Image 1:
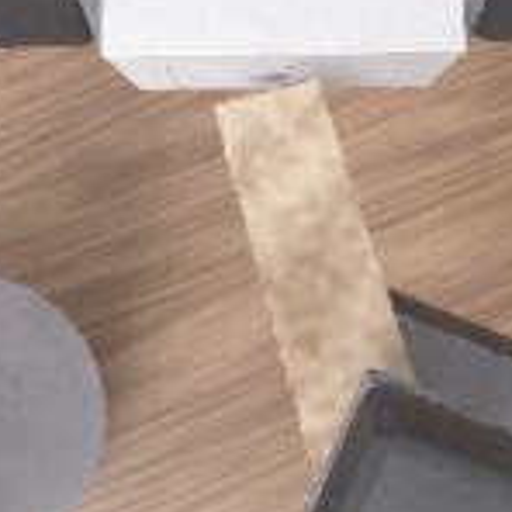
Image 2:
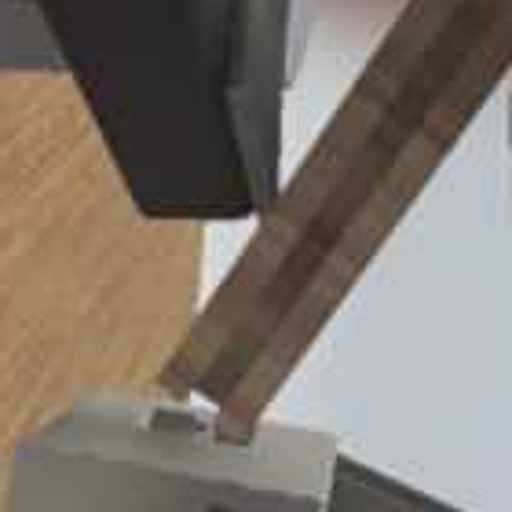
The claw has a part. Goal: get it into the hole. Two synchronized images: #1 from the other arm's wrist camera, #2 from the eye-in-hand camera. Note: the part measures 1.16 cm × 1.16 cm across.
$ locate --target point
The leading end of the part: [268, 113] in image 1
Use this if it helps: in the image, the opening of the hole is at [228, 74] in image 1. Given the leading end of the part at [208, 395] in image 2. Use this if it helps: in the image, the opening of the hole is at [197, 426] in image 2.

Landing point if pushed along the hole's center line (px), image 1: [268, 72]
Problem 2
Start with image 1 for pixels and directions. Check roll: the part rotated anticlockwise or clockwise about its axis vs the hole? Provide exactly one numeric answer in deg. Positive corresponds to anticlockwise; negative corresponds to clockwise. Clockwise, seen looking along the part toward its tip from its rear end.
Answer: 0
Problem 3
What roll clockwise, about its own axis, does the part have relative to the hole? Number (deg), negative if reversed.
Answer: 0
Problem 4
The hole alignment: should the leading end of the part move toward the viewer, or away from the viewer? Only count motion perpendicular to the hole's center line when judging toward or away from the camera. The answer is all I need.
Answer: Away
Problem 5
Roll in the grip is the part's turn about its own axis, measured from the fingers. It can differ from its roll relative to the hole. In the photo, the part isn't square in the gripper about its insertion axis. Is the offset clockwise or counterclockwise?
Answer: Clockwise
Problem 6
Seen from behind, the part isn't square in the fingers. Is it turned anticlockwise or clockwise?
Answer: clockwise
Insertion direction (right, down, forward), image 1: [-0.01, -1.00, 0.05]
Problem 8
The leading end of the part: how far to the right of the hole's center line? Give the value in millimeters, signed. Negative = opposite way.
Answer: +5
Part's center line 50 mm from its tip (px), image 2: [467, 21]
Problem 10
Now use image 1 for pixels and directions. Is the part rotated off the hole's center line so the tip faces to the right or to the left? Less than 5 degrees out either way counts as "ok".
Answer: Left
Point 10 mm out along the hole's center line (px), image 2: [213, 342]
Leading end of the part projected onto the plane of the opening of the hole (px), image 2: [201, 434]
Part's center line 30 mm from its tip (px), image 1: [342, 360]
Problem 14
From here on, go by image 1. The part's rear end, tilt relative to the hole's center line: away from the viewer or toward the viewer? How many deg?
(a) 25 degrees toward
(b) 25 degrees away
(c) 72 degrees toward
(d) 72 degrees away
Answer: a
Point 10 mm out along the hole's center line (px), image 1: [229, 161]
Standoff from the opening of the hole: 5 mm
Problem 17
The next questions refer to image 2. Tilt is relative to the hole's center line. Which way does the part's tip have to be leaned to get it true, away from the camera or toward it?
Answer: Toward
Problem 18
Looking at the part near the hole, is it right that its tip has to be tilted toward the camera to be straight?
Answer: Yes
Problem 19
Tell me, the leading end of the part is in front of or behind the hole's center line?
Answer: In front
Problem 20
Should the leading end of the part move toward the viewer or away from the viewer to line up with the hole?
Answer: Away
